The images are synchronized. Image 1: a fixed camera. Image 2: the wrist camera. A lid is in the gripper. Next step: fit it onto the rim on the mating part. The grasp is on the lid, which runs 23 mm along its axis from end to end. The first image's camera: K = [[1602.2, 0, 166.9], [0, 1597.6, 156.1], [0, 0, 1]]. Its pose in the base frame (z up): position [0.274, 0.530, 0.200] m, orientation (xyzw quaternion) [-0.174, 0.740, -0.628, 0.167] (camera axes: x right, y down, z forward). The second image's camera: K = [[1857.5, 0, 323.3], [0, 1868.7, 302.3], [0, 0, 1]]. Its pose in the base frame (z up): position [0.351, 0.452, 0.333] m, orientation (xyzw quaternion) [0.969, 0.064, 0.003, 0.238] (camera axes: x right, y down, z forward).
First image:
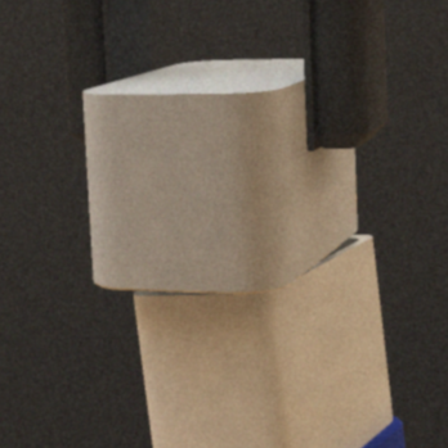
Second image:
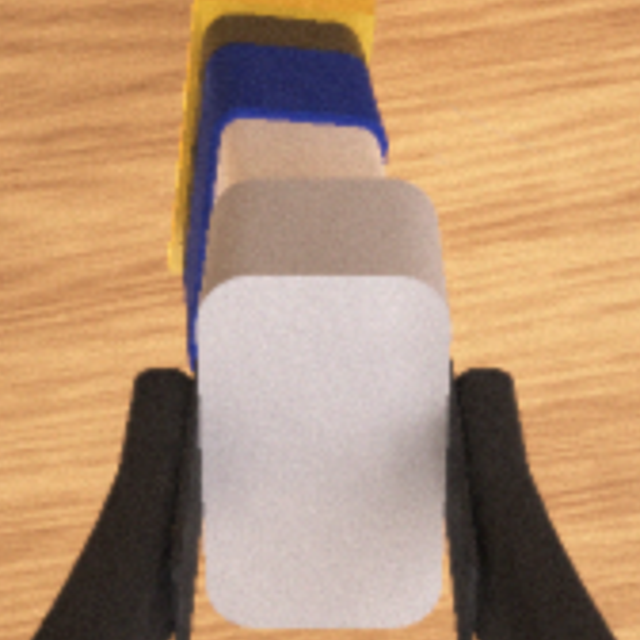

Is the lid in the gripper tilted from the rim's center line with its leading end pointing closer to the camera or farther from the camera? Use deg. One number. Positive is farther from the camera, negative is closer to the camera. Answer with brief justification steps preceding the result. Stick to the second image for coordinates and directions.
If it were straight, the lid would be seen about 30° from end-on
It's seen about 29° from end-on
Its rear end leans 30 - 29 = 1° closer to the camera, so its leading end points farther from the camera
Final answer: 1
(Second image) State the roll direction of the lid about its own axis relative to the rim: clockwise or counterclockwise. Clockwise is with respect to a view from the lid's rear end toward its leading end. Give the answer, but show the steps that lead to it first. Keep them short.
Across its leading end, its midline runs from (213, 348) to (434, 348)
Matched to the rim, that would run from (214, 336) to (432, 360)
So it's rolled about 7° counterclockwise
Final answer: counterclockwise
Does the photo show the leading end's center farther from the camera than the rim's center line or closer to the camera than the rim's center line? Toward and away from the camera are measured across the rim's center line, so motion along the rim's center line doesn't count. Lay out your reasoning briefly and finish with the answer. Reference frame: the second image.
The second image: leading end at (323, 348), rim at (300, 360)
The first image: leading end at (232, 255), rim at (258, 263)
Let g be the gap along the axis, d the offset away from the second image's camera, and s the offset to the right in the second image
s ≈ 2.7 mm
In the second image it looks -0.9 mm out along the axis: 0.5 g + 0.86 d - 0.01 s = -0.9
In the first image it looks 1.4 mm out along the axis: 0.98 g + 0.17 d + 0.03 s = 1.4
Solving: g = 1.7 mm, d = -2.0 mm
Final answer: closer
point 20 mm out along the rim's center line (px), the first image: (239, 106)
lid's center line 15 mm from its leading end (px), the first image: (227, 136)
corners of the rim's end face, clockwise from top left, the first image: (124, 296), (250, 238), (378, 233), (268, 293)
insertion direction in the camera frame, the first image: [0.12, 0.99, 0.10]
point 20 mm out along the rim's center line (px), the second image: (315, 460)
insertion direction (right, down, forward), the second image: [-0.08, -0.47, 0.88]
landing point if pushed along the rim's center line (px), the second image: (322, 340)
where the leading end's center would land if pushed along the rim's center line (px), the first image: (234, 268)
